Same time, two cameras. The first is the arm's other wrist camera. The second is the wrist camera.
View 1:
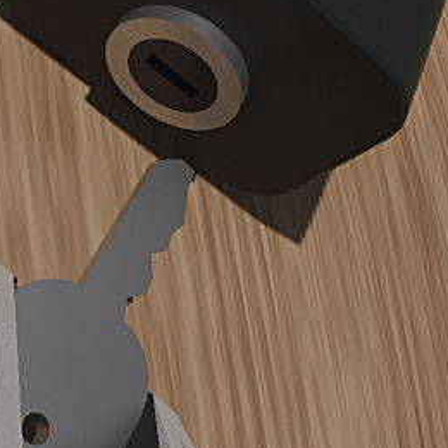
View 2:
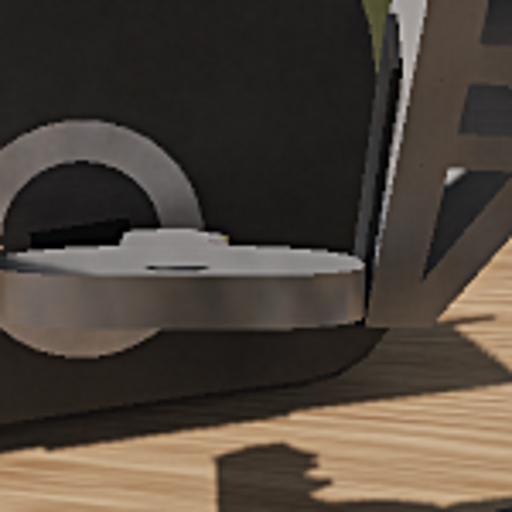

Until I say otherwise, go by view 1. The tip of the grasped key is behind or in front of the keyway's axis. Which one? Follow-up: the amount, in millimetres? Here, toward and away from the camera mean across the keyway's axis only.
behind, 2.8 mm
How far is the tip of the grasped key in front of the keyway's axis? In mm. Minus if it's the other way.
-2.8
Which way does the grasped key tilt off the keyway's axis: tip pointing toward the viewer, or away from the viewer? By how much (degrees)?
0 degrees
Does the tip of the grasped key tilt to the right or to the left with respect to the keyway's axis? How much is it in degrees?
right, 1 degree
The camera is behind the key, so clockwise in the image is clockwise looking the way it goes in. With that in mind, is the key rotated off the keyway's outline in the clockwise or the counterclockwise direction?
It's rotated off in the clockwise direction.
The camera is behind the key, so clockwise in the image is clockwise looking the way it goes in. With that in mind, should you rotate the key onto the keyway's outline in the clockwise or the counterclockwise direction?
Rotate it in the counterclockwise direction.
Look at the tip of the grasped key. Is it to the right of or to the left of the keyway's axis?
right
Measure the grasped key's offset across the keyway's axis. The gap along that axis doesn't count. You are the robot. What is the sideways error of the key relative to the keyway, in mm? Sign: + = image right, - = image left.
+8.0 mm
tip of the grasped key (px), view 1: [183, 167]
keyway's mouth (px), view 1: [172, 76]
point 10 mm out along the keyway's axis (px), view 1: [144, 122]
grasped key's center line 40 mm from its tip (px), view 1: [48, 397]
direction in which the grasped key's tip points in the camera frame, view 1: [0.47, -0.72, 0.50]
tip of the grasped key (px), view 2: [177, 242]
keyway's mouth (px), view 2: [81, 239]
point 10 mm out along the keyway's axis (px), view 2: [77, 247]
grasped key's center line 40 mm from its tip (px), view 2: [177, 287]
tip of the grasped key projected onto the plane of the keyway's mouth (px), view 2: [175, 233]
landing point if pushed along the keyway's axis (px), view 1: [213, 113]
